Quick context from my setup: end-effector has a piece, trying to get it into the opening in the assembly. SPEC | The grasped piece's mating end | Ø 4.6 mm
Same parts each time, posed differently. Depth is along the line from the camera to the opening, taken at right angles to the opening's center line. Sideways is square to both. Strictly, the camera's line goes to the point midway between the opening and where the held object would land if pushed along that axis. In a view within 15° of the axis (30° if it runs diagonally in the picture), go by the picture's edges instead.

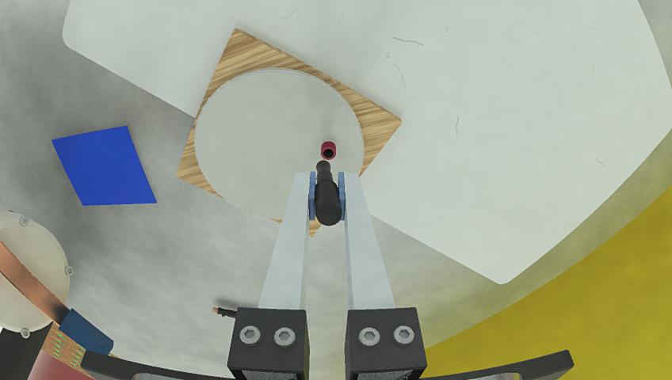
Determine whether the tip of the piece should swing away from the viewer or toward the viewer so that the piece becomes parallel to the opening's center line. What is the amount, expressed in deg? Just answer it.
Toward, 11°
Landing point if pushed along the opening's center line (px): (323, 153)
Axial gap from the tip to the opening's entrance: 9.3 mm

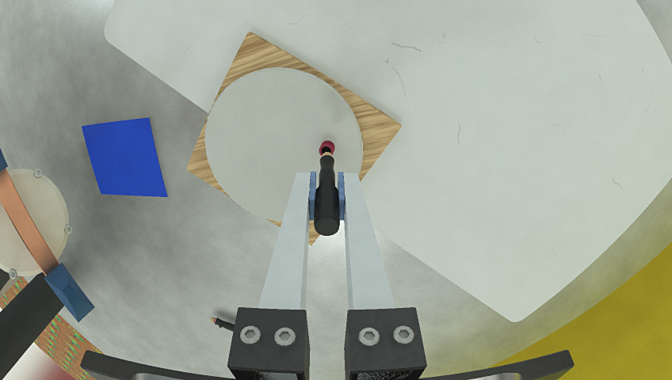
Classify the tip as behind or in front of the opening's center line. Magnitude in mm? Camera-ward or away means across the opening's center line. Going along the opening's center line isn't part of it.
In front, 3.6 mm
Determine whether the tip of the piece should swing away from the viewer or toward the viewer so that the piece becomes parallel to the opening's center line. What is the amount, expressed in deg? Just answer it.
Away, 6°
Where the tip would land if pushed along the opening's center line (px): (331, 145)
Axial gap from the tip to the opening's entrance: 14.4 mm

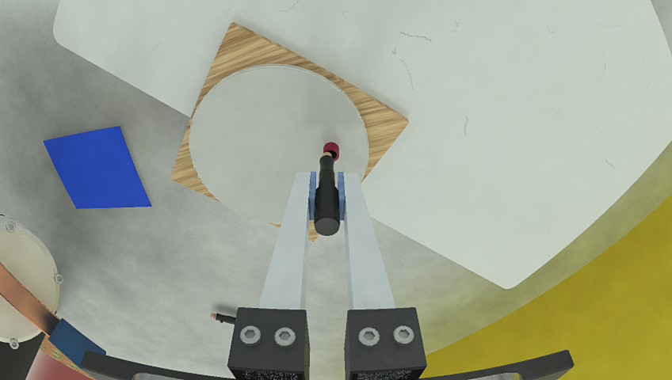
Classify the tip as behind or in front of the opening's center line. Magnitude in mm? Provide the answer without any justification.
Behind, 0.4 mm
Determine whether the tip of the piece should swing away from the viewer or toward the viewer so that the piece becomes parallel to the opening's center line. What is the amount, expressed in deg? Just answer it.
0°
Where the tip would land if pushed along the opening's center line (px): (326, 155)
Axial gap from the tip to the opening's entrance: 0.2 mm

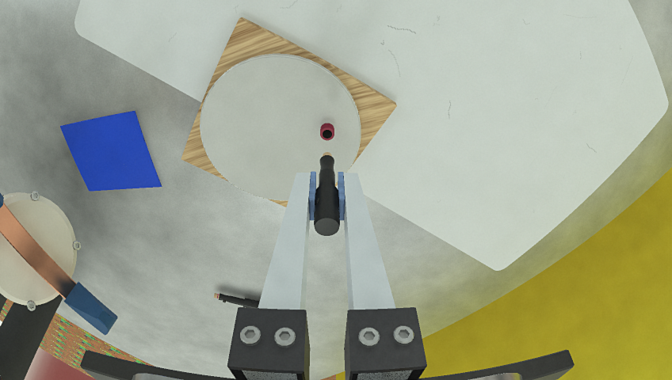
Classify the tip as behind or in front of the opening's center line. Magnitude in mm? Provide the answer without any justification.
0.0 mm
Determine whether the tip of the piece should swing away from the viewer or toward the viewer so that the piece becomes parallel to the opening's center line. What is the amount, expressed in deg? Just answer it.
0°
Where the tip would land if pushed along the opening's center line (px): (327, 134)
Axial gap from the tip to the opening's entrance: 22.7 mm

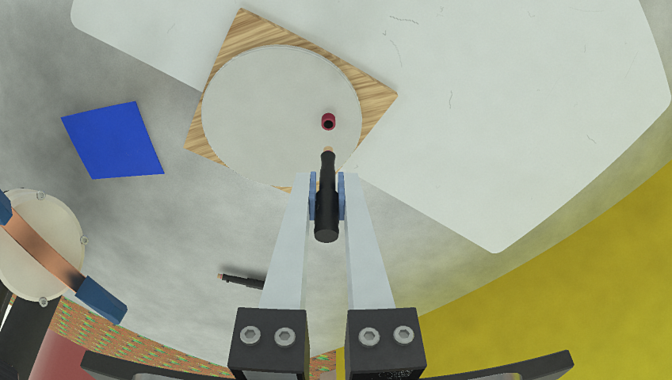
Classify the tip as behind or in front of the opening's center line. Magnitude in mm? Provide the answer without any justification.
In front, 2.1 mm
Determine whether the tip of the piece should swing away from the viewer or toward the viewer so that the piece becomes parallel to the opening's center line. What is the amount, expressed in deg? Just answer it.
Away, 5°
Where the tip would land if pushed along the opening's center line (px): (328, 121)
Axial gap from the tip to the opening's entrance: 26.5 mm

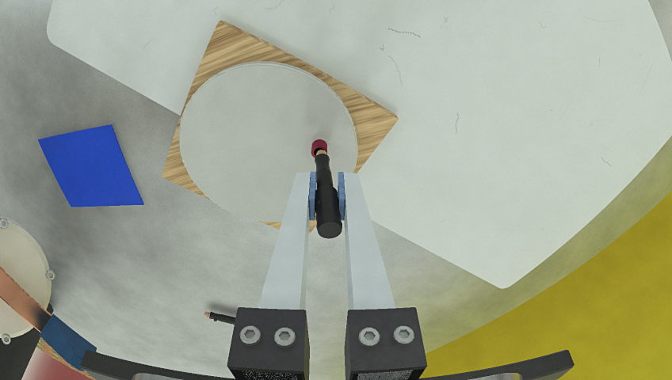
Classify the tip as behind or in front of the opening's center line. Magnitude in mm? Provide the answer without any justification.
Behind, 0.5 mm
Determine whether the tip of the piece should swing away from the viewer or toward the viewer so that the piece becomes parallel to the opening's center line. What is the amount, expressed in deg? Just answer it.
Away, 3°
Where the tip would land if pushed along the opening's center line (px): (321, 153)
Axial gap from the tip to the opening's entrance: 0.4 mm

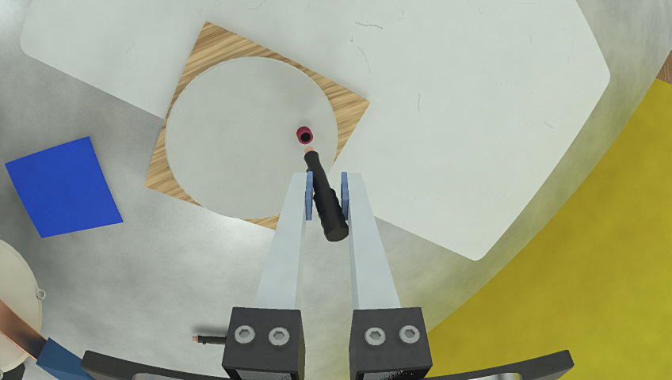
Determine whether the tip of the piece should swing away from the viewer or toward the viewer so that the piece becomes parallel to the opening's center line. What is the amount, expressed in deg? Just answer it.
Away, 16°
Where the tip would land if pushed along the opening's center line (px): (303, 137)
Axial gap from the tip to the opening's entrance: 15.4 mm
